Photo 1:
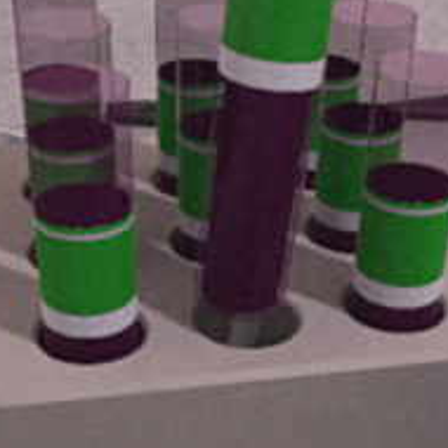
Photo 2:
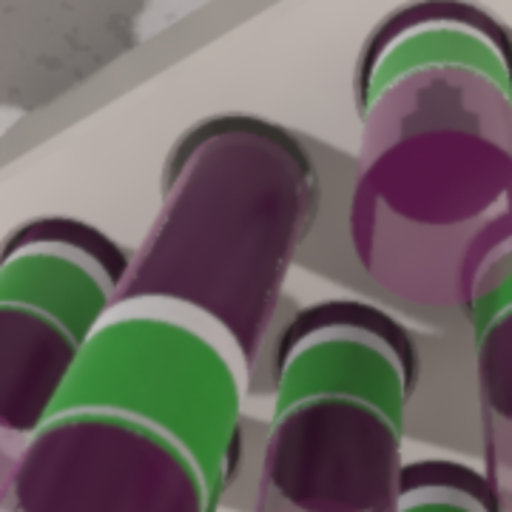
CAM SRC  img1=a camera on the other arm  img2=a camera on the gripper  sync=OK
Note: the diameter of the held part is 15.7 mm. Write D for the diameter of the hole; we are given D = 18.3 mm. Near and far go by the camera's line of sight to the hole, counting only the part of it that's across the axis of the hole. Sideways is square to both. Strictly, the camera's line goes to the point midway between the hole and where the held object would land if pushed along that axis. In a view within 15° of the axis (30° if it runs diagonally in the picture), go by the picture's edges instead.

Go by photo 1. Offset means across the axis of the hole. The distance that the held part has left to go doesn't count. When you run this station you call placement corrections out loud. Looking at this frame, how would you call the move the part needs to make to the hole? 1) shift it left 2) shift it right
2
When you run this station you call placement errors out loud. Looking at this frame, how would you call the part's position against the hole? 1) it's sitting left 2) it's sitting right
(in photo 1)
1
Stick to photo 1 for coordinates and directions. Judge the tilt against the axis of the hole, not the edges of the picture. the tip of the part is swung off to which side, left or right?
left
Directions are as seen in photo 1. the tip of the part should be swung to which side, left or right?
right
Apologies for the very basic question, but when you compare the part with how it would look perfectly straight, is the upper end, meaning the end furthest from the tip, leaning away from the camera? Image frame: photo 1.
Yes
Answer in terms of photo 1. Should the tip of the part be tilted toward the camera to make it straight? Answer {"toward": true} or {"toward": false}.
{"toward": false}
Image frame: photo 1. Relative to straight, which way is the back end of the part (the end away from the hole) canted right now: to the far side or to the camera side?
Far side
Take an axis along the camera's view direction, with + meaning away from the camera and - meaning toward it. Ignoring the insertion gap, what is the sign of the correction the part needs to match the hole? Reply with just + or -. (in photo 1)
+
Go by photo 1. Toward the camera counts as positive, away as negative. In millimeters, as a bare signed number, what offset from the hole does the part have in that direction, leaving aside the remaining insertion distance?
1
